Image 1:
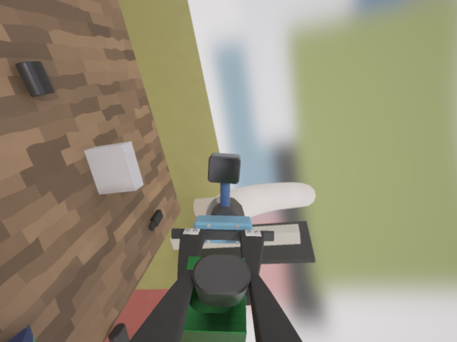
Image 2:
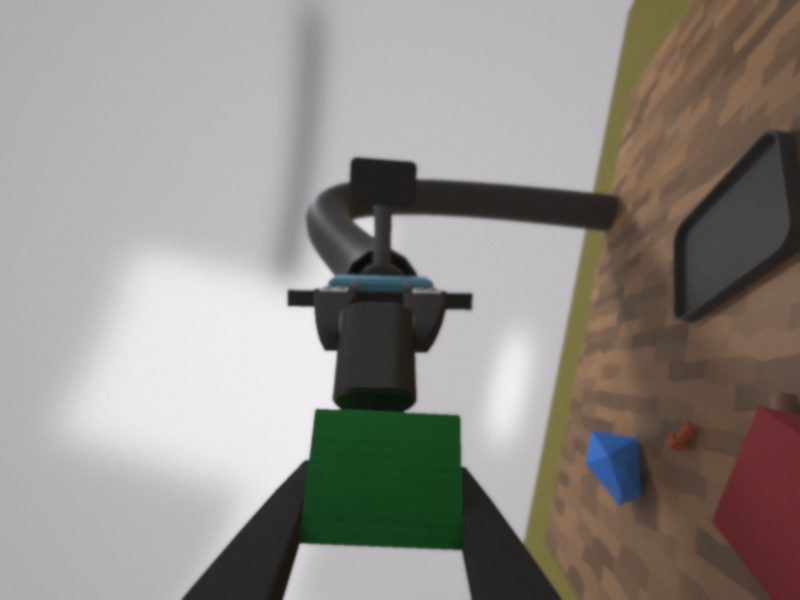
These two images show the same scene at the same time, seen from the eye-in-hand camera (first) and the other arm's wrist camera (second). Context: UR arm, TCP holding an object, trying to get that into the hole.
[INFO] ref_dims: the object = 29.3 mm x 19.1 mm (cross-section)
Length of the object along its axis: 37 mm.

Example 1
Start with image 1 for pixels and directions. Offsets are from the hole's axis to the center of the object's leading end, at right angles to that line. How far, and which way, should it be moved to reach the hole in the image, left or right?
5 mm left
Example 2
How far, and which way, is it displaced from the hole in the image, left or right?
5 mm right
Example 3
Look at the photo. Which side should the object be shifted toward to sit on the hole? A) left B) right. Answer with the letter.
A
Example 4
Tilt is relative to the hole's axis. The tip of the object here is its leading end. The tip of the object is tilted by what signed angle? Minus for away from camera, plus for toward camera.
-13°
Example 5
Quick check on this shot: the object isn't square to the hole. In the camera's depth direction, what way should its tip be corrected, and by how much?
Toward the camera, 13°
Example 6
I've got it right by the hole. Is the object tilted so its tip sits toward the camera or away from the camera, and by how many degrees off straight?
Tip away from the camera, 13°
